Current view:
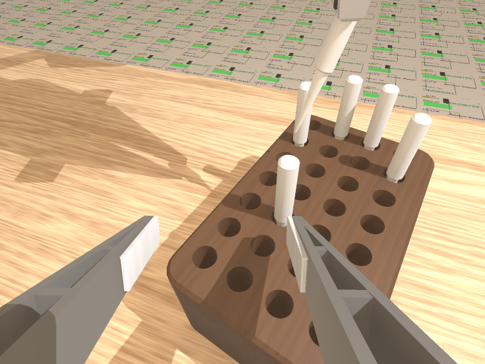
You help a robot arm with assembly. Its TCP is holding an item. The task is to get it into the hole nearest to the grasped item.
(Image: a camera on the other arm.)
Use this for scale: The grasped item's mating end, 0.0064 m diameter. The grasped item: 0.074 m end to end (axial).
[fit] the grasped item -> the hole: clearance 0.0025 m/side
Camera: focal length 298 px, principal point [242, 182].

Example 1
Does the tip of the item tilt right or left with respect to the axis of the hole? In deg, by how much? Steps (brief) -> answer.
Tip at [295, 131]
50 mm back along its center line: [337, 38]
If it were straight, that would be at [306, 35]
The difference has a component of 31.2 px right
At about 2.44 px/mm, that's 31.2 / 2.44 = 12.8 mm
Its top leans asin(12.8 / 50) = 15° that way, so its tip points left
Final answer: left, 15°
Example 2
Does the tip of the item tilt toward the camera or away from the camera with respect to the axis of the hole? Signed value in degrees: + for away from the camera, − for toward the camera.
-3
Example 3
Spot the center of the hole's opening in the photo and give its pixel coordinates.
[285, 158]
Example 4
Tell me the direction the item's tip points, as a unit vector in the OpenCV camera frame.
[-0.23, 0.67, 0.71]
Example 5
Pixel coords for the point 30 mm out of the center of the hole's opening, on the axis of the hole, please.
[289, 115]
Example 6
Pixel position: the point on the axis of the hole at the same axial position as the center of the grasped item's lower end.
[287, 131]
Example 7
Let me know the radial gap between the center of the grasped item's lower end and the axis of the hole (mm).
4.1 mm
